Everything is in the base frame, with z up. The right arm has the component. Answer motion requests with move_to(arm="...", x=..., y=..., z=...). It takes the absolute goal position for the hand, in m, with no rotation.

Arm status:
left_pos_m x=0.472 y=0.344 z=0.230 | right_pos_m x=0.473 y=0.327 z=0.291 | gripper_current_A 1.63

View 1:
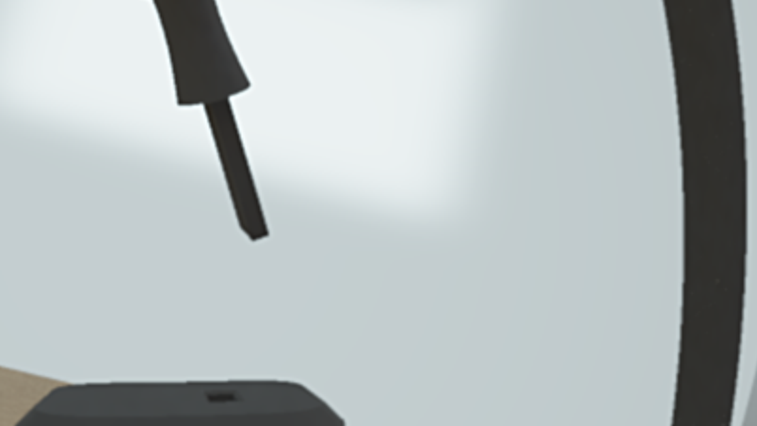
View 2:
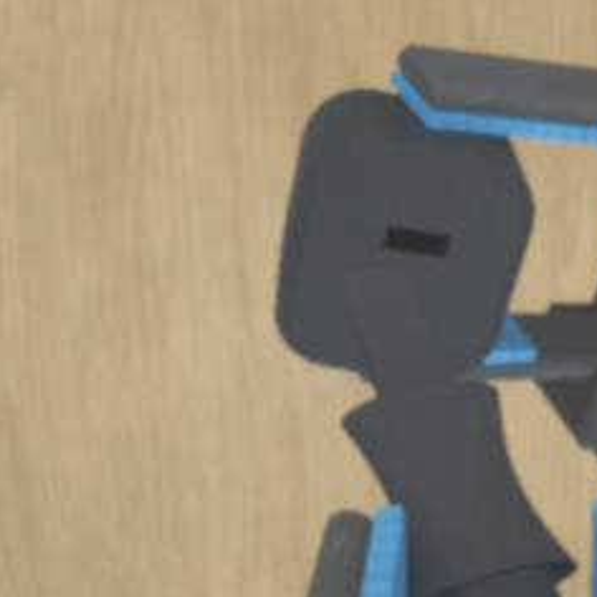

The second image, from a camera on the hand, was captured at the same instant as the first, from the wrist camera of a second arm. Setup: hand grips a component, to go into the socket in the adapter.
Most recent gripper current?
1.63 A
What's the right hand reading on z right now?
0.291
